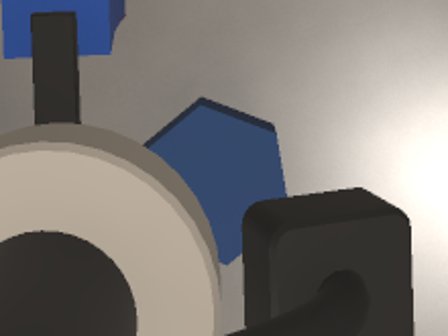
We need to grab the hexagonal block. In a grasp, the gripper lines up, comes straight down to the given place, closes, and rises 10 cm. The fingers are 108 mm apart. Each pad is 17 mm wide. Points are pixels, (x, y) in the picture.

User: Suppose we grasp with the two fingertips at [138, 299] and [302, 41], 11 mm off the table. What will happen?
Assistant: It's held firmly, and lifts cleanly.
